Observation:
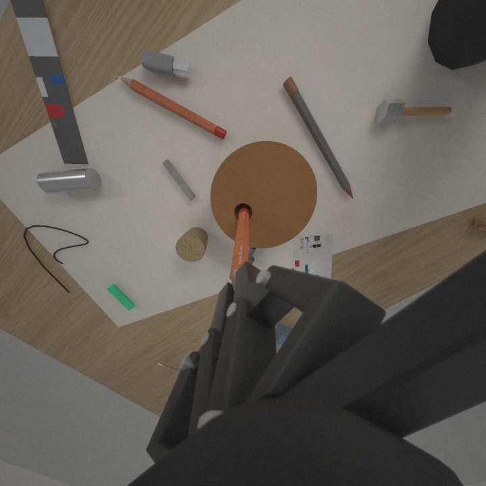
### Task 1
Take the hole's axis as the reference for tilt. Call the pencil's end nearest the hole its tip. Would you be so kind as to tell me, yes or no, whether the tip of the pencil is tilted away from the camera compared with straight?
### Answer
No
